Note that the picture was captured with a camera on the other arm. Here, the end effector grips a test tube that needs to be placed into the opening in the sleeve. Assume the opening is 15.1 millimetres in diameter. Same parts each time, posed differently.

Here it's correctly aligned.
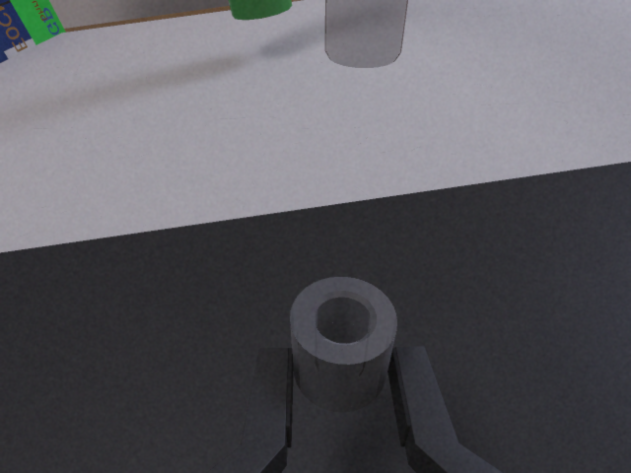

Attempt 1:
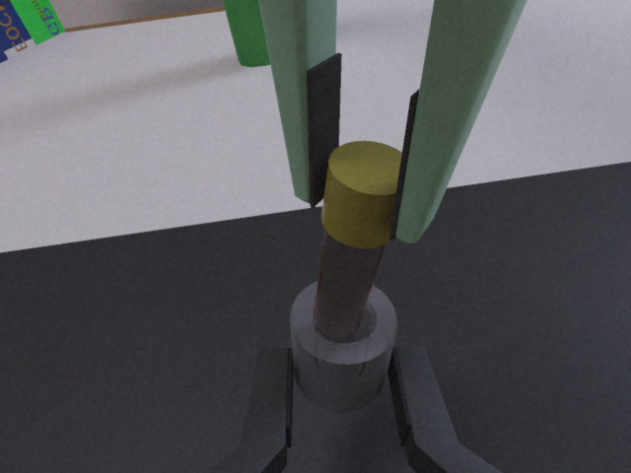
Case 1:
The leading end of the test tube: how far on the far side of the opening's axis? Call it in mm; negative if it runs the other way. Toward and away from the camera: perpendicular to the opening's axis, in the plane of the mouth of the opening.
-5
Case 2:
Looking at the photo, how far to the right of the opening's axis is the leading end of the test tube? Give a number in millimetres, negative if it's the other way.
-2
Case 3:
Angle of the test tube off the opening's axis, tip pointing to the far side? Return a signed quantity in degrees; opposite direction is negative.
+5
